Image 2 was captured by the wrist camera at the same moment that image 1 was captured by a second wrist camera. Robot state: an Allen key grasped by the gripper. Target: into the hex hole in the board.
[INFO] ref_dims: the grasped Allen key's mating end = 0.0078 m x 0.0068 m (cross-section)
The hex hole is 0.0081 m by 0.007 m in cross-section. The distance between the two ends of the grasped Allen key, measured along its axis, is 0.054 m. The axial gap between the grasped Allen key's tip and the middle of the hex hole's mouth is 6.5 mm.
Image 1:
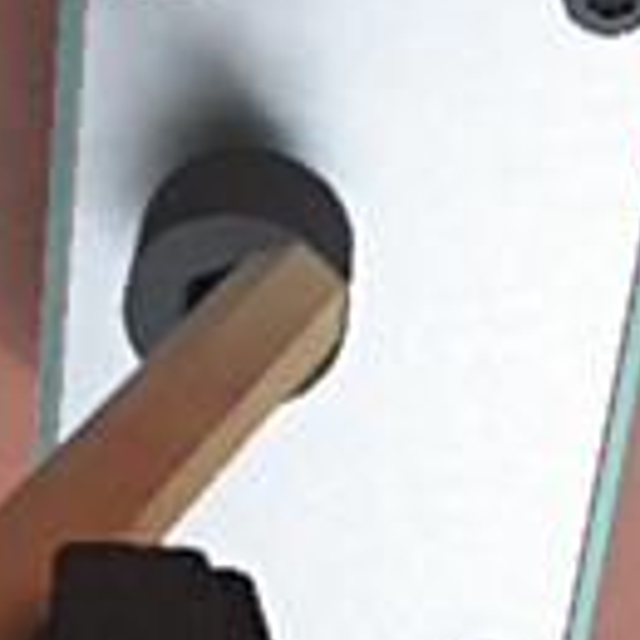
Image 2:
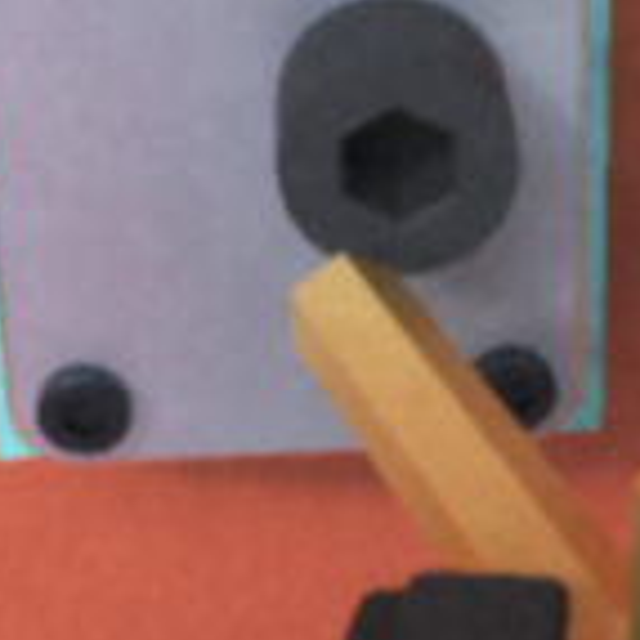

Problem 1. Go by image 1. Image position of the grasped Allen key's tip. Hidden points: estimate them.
[296, 293]
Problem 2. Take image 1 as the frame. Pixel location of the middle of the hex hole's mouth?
[234, 316]
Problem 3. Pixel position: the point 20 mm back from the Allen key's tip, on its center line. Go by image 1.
[164, 434]
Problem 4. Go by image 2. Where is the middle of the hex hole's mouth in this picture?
[399, 169]
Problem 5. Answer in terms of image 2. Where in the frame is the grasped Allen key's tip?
[341, 304]
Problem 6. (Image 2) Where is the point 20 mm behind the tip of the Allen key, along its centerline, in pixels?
[464, 470]
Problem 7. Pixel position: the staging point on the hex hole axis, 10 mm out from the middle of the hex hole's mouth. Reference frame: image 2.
[406, 242]
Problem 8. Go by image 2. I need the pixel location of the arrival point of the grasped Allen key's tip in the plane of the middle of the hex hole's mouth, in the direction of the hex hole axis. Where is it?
[338, 254]
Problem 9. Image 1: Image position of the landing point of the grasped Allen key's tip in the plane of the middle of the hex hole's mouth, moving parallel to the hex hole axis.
[302, 245]
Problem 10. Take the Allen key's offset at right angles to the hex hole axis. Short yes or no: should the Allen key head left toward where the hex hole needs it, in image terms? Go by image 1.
Yes
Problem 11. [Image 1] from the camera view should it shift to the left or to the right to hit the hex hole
to the left
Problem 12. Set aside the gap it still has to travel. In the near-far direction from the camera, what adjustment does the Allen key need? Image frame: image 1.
Move it farther from the camera.
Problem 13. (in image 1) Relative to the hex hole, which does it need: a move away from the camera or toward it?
away
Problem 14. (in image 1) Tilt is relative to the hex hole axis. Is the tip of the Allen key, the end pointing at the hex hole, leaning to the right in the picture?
Yes
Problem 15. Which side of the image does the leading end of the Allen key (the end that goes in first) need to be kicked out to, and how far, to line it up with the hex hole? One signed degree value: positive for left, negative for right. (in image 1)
18°
